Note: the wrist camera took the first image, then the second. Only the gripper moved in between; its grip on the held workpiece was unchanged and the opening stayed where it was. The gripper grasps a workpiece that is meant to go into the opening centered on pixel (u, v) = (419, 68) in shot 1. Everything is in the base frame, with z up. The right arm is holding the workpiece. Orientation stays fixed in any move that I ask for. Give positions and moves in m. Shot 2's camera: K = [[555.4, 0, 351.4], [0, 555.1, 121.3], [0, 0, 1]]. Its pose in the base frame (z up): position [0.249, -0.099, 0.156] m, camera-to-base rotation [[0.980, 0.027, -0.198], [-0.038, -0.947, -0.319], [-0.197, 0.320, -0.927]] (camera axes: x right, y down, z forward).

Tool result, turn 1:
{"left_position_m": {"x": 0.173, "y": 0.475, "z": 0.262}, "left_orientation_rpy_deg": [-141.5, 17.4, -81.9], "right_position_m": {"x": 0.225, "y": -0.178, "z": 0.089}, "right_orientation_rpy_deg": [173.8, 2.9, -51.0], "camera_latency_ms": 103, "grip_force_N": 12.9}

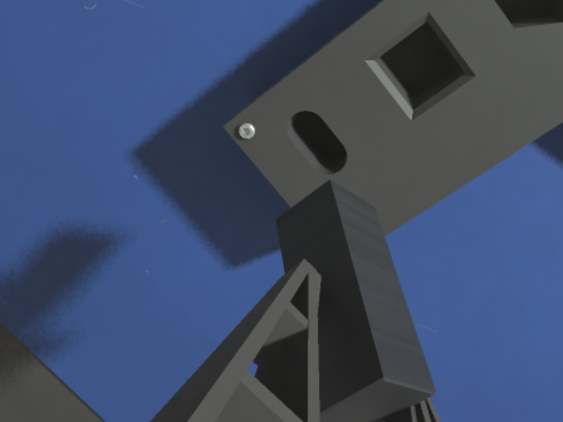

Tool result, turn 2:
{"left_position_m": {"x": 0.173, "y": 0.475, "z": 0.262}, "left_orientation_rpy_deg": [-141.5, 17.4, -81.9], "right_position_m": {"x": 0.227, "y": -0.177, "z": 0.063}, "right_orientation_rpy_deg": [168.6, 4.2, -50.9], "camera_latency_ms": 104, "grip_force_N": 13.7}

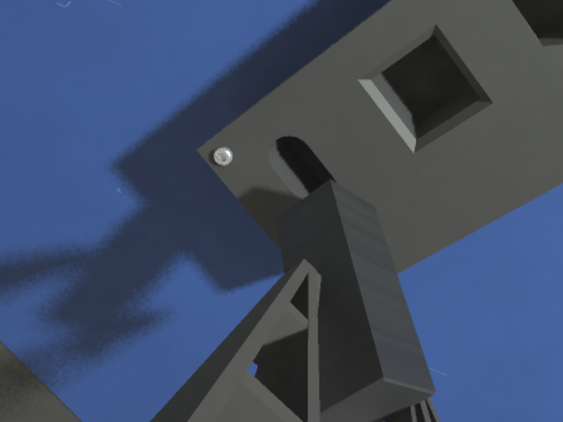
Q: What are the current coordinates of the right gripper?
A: {"x": 0.227, "y": -0.177, "z": 0.063}

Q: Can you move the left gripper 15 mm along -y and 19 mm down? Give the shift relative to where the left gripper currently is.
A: {"x": 0.000, "y": -0.015, "z": -0.019}
